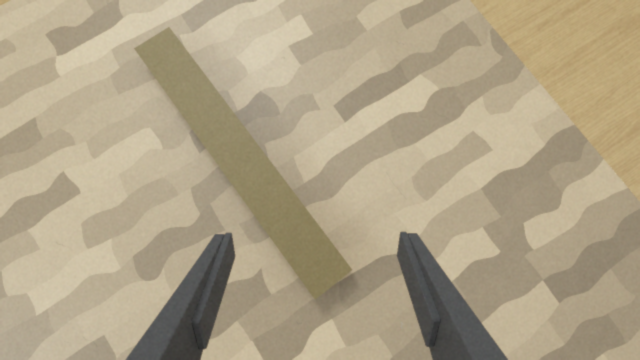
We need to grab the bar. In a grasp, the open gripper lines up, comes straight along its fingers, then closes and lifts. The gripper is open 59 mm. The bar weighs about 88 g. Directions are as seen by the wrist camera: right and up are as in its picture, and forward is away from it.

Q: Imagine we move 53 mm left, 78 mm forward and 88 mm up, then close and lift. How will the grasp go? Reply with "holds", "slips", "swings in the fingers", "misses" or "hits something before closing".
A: misses

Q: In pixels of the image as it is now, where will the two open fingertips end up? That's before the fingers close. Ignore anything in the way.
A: [179, 71] and [278, 71]
